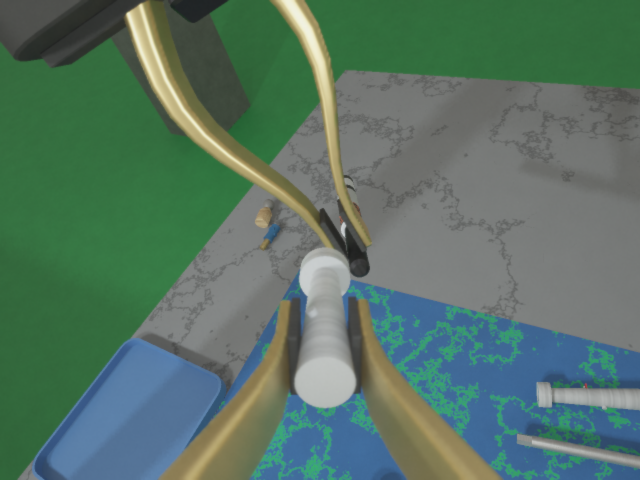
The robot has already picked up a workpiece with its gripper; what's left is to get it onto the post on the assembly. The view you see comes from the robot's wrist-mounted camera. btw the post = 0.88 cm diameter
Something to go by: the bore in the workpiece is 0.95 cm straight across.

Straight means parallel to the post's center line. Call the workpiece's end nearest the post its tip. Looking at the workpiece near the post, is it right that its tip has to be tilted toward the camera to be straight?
Yes
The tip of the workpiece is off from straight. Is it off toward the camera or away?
away
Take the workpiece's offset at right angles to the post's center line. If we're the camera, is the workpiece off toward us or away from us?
toward us
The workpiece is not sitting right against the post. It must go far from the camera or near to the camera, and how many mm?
Far from the camera, by 11.5 mm.
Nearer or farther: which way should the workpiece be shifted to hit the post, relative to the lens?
Farther
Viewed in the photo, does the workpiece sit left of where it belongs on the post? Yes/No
Yes
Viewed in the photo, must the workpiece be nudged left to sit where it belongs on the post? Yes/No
No
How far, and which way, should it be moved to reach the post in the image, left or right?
14.1 mm right
